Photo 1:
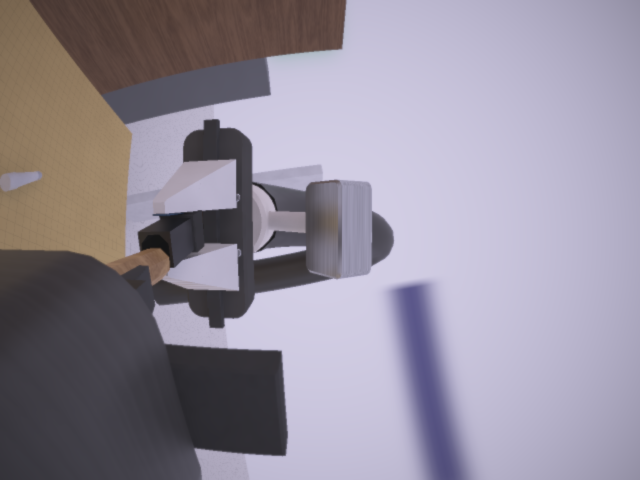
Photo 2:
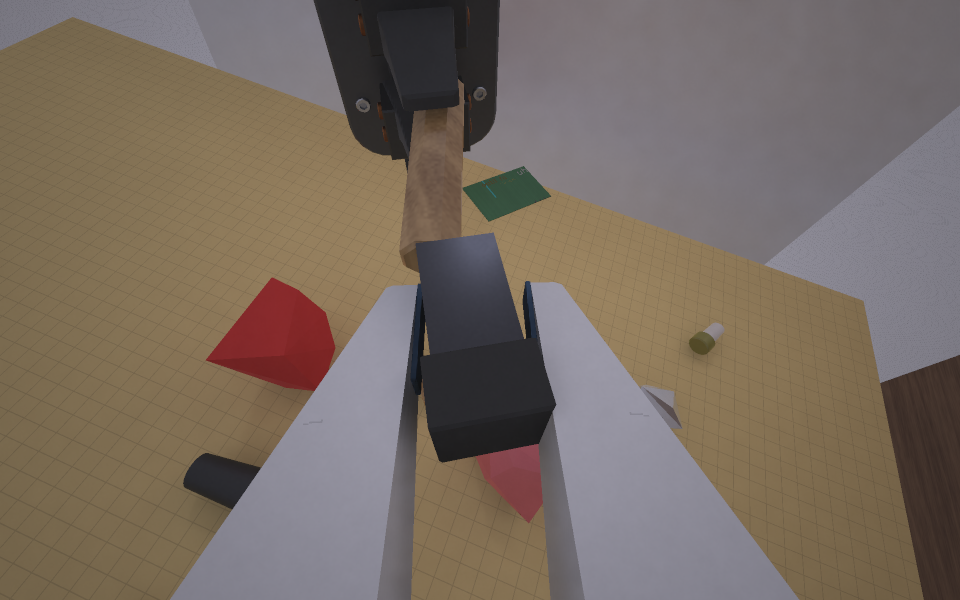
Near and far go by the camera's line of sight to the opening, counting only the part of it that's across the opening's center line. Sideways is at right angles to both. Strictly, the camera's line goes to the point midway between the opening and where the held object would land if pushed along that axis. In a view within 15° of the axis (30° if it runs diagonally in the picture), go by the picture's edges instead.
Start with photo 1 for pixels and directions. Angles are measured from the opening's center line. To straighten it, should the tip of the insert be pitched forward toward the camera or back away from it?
The tip should be pitched forward toward the camera.
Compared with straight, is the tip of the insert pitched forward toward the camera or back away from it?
The tip is pitched back away from the camera.
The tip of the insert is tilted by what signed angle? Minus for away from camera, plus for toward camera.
-12°
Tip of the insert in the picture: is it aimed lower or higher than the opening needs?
lower
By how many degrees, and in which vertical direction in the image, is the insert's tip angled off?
5° down
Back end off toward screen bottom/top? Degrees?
Toward screen top, 5°
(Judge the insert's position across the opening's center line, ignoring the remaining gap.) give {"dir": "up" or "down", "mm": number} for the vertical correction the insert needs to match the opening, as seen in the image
{"dir": "up", "mm": 4.5}
